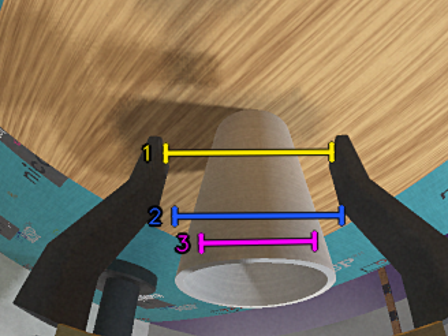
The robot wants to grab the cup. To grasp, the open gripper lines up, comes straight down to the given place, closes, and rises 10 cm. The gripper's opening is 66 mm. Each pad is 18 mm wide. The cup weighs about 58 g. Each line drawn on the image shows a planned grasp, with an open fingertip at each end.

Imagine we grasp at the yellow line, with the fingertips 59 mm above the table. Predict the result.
The fingers miss it, and close on air.
